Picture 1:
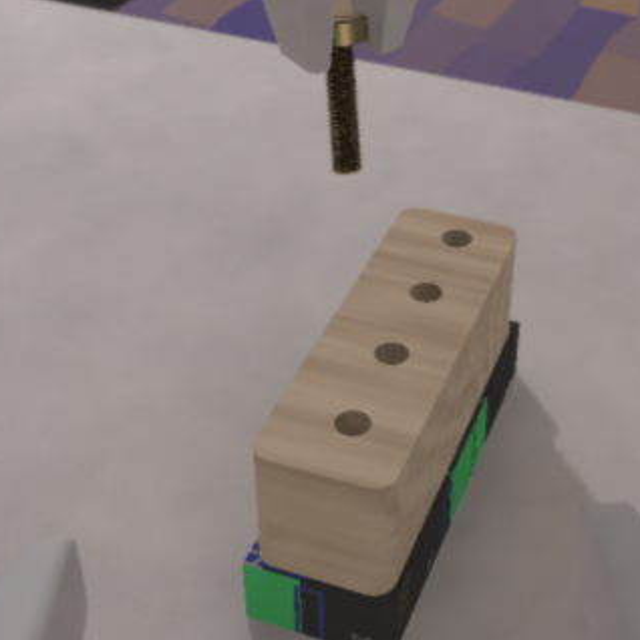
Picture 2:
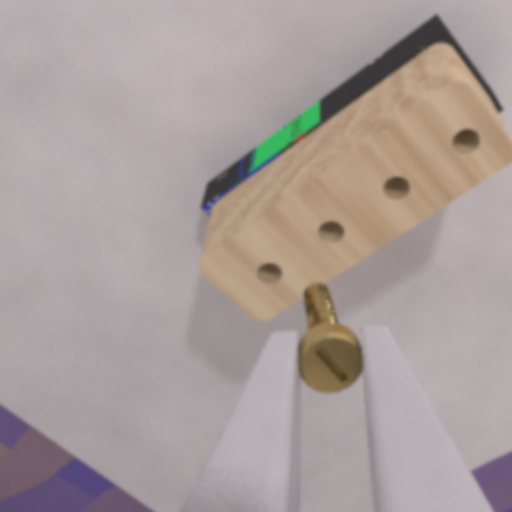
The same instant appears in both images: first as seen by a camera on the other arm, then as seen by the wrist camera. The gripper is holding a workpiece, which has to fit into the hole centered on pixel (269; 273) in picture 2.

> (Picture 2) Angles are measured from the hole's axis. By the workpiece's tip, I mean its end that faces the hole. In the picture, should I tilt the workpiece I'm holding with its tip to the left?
No

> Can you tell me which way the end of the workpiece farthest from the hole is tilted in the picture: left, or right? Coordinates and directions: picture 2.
Right

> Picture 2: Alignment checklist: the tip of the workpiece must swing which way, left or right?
right

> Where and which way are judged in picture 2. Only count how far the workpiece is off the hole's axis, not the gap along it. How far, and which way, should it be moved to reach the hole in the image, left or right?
11.6 mm left

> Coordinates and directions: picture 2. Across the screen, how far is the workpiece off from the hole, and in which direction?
11.6 mm to the right

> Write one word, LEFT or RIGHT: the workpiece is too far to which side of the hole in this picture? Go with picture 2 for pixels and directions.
RIGHT

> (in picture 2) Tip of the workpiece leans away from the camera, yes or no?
Yes

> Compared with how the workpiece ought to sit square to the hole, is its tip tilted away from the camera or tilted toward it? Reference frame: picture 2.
Away from the camera

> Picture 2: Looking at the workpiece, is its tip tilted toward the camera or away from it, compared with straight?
away

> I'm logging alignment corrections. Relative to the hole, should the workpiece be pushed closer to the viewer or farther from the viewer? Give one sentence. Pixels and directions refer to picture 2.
It should be pushed farther from the viewer.
